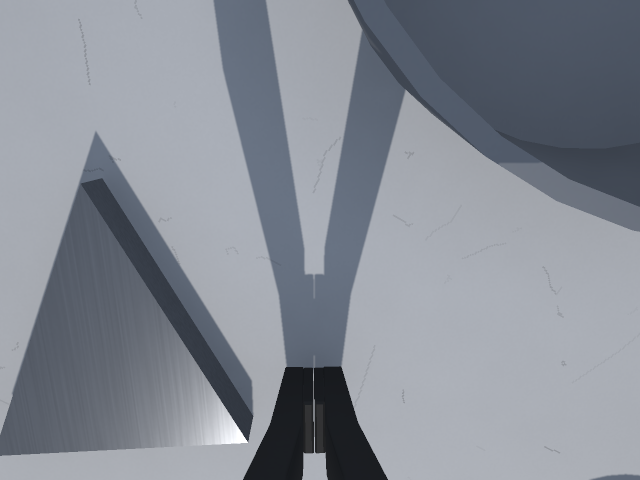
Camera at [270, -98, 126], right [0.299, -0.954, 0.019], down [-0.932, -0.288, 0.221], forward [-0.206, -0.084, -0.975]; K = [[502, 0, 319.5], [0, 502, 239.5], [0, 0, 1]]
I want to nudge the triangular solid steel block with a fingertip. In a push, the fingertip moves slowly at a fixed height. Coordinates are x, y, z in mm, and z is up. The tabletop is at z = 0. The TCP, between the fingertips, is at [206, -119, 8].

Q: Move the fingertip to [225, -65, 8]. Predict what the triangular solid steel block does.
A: It slides, and turns counterclockwise by about 15° (seen from above).

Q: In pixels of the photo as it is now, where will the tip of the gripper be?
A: [126, 262]

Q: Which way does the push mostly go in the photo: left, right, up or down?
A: left

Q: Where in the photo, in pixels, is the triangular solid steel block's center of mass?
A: [117, 357]

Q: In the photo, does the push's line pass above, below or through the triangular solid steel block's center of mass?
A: Above it

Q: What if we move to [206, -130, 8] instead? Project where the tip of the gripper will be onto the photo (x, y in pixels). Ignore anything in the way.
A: [354, 401]

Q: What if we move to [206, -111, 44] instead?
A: [273, 478]

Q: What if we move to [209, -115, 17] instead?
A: [301, 395]
